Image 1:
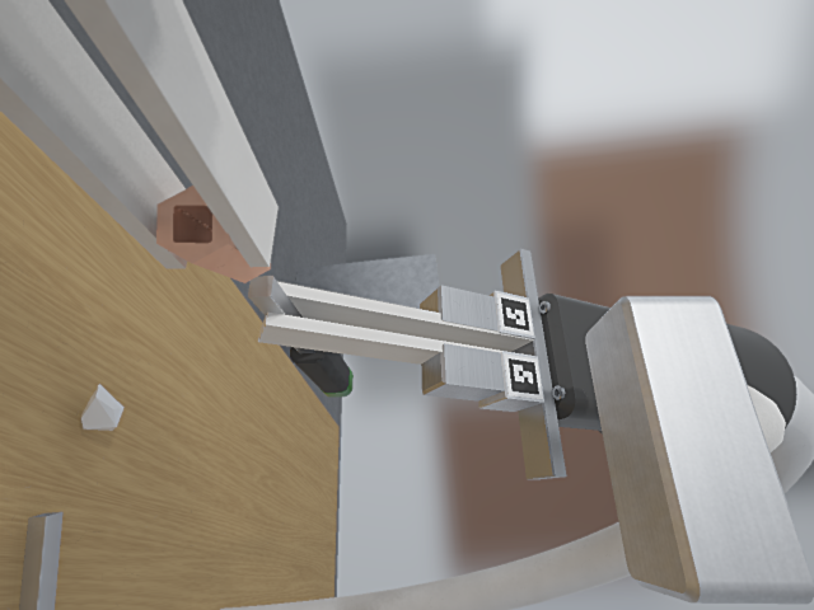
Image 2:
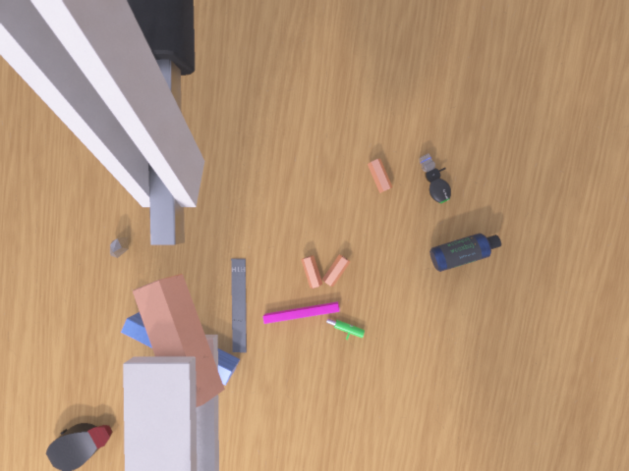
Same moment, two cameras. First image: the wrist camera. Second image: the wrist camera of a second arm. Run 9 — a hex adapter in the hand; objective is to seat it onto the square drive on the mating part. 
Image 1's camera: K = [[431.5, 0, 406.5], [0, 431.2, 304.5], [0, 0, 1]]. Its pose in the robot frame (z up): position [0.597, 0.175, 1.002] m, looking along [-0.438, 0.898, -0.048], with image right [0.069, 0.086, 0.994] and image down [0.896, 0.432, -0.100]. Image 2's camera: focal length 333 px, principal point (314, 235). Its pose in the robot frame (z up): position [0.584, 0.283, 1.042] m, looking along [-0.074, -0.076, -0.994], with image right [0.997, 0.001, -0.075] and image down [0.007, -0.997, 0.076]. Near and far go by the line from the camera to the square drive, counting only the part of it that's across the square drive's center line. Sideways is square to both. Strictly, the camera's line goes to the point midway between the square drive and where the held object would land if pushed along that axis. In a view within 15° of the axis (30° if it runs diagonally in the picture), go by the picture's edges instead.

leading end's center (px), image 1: (245, 255)
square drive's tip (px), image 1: (260, 286)
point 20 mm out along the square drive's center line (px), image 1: (227, 244)
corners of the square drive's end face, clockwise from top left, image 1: (250, 276), (273, 275), (270, 296), (247, 297)
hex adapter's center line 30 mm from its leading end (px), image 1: (197, 226)
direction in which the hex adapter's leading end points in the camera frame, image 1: [-0.08, 0.06, 1.00]
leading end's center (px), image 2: (157, 283)
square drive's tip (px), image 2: (168, 243)
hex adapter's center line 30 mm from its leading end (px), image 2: (197, 392)
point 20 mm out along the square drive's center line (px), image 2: (170, 318)
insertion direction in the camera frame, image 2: [0.00, -1.00, -0.07]
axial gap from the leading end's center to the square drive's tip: 11 mm
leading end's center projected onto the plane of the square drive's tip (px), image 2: (156, 243)
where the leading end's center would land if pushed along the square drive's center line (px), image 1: (261, 276)
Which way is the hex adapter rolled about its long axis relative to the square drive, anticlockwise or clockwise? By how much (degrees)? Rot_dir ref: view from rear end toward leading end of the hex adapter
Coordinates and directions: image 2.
0 degrees
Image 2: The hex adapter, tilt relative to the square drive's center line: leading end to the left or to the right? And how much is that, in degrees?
left, 16 degrees
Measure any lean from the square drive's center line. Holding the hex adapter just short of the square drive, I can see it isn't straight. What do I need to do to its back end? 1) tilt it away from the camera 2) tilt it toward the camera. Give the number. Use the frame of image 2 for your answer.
1
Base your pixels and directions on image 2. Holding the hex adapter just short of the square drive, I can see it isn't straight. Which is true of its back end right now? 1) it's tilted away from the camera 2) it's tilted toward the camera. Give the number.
2
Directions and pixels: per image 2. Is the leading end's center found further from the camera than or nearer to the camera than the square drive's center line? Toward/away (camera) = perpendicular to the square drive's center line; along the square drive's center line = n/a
further
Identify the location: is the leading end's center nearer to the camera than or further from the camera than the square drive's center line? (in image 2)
further
